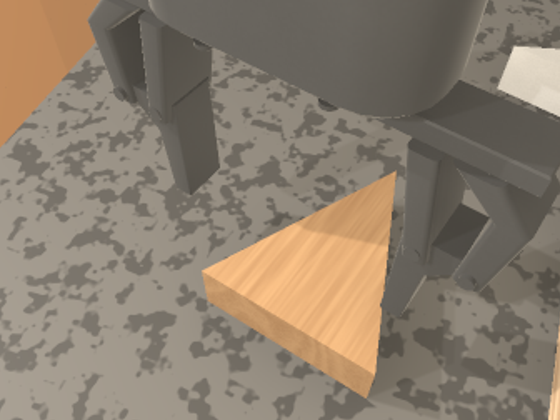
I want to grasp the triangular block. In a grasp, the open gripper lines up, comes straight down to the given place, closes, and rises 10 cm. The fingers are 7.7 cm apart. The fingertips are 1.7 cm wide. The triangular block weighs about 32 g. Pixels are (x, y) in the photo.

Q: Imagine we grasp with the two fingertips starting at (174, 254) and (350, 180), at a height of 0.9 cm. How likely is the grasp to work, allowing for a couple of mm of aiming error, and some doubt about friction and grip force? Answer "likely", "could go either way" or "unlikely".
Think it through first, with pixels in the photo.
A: Way in: clear.
Between the pads: nothing. They close 0.5 cm to the side of it.
Answer: unlikely
